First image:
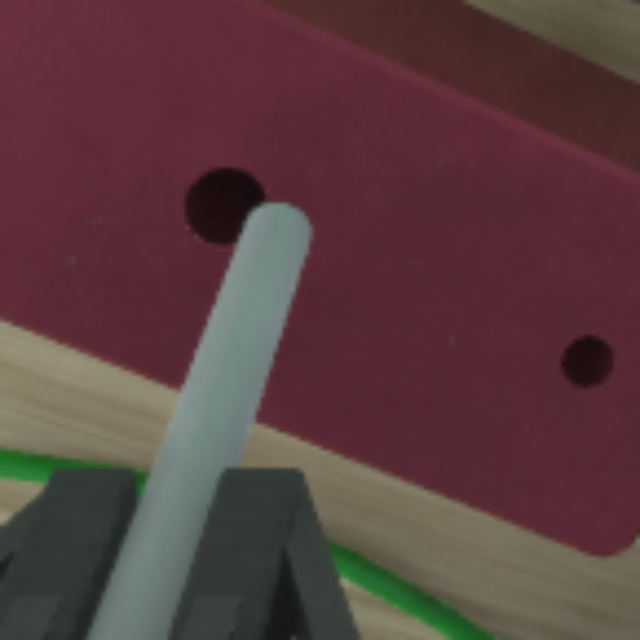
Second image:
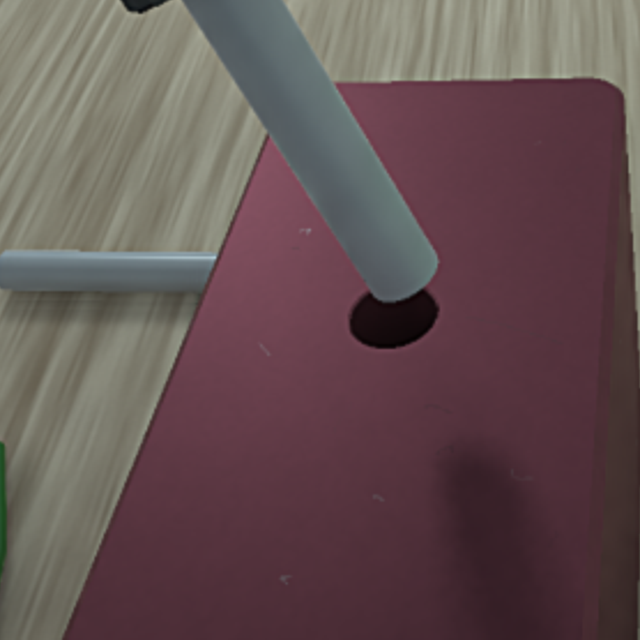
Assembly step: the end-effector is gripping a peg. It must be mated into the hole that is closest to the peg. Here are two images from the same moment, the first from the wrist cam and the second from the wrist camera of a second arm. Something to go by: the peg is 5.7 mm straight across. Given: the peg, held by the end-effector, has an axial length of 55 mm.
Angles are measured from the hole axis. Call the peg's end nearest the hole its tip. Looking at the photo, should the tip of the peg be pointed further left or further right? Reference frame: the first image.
It should be pointed further left.
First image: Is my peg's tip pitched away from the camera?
No.
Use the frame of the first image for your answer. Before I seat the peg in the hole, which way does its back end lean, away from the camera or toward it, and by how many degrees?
Away from the camera, by 17 degrees.
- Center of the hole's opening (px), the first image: (226, 208)
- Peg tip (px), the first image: (278, 230)
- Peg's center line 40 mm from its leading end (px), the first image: (148, 604)
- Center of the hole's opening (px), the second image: (393, 314)
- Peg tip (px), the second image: (404, 273)
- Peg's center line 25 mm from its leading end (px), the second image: (242, 14)
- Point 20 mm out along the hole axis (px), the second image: (353, 126)
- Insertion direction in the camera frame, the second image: [0.08, 0.81, 0.58]
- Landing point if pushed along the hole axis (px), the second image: (420, 353)
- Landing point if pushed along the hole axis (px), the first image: (284, 197)
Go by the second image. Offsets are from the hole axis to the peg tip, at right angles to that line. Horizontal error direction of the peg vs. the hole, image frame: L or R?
R
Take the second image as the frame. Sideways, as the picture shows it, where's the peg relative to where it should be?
Too far right
